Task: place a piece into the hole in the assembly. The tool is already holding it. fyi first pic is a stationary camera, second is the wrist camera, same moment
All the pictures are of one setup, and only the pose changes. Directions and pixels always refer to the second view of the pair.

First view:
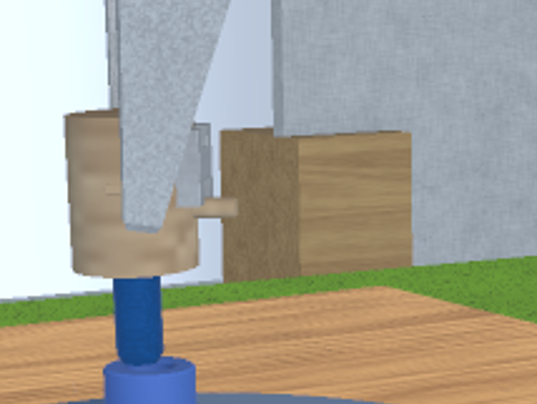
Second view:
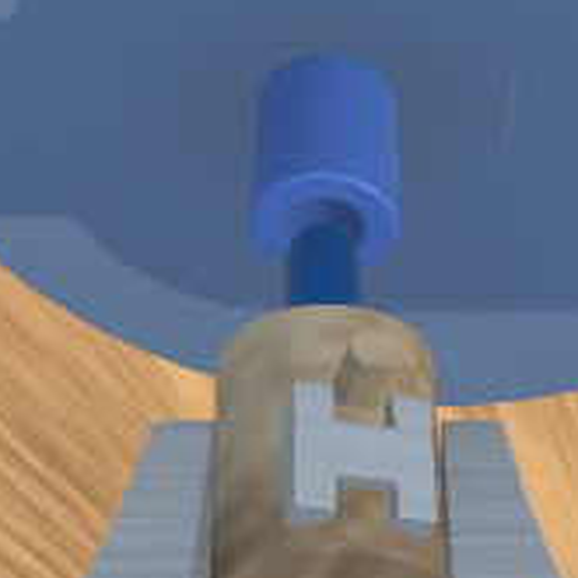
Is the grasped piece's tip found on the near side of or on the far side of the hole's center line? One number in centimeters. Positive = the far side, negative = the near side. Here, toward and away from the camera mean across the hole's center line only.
0.1

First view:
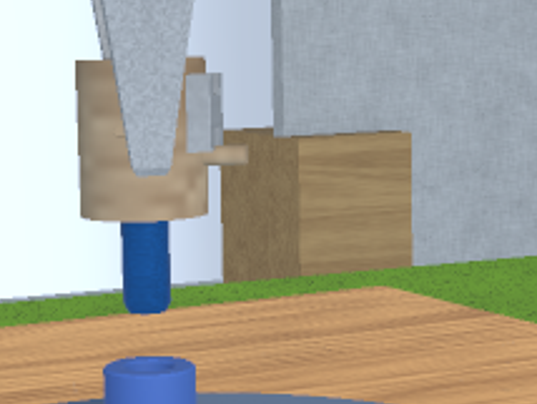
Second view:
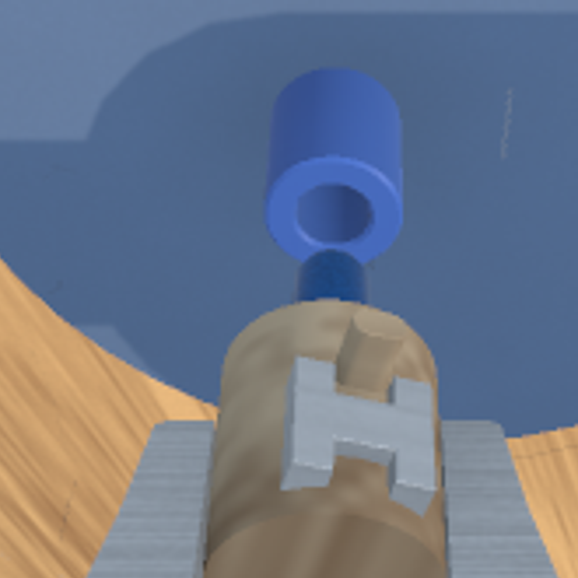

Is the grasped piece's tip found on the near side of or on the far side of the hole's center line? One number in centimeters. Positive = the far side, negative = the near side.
0.0

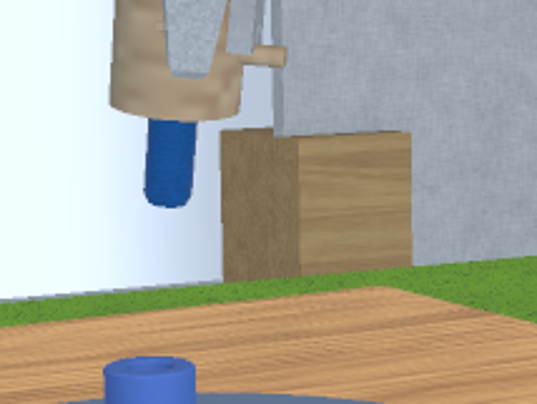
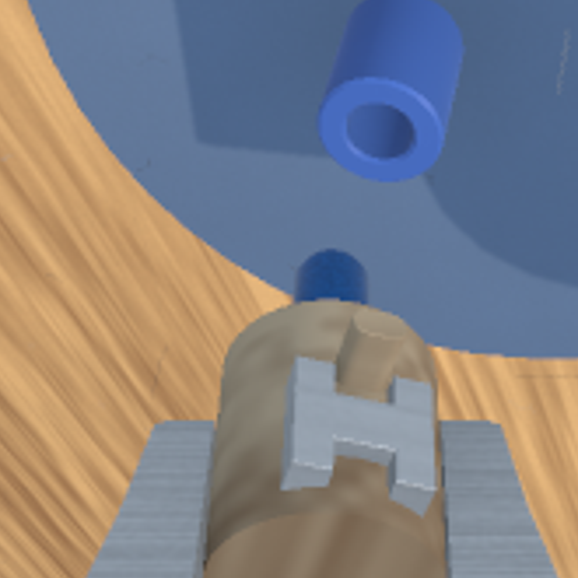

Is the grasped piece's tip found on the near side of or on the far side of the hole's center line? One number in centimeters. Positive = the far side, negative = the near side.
-0.3
